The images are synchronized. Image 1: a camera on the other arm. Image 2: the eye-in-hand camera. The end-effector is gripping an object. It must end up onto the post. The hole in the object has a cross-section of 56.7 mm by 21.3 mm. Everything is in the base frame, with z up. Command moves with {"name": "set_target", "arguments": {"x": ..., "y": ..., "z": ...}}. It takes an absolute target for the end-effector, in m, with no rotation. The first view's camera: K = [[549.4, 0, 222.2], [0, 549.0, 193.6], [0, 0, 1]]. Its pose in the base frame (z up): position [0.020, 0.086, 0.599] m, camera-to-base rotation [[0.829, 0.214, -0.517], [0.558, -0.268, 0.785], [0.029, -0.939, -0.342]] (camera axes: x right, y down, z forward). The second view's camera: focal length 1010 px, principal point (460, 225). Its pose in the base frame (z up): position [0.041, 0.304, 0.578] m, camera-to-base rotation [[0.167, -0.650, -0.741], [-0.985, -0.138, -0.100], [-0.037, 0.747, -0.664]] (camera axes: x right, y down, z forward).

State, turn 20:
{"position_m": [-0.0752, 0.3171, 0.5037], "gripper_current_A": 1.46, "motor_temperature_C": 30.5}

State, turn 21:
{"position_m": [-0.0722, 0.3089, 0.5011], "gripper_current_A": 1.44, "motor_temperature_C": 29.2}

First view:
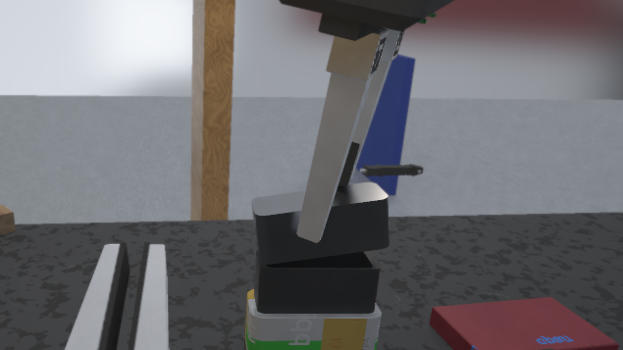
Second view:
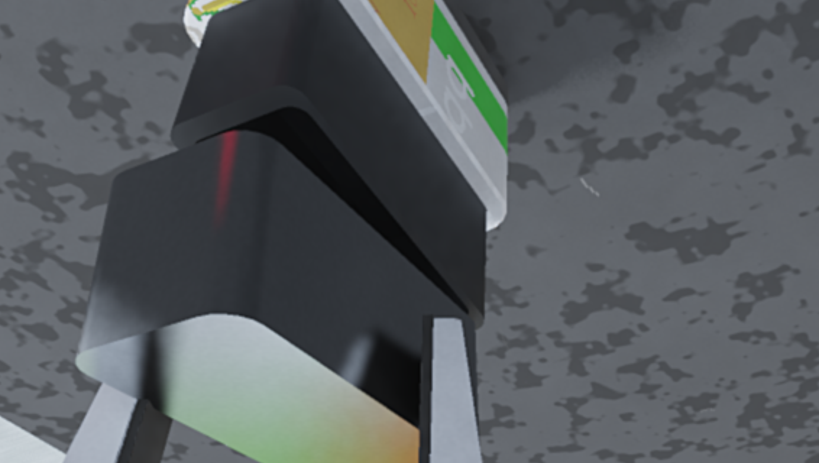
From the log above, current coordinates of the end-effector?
[-0.0722, 0.3089, 0.5011]

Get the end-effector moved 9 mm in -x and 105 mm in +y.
{"name": "set_target", "arguments": {"x": -0.0812, "y": 0.4139, "z": 0.5011}}

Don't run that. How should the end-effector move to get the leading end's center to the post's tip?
{"name": "set_target", "arguments": {"x": -0.0724, "y": 0.3057, "z": 0.4955}}
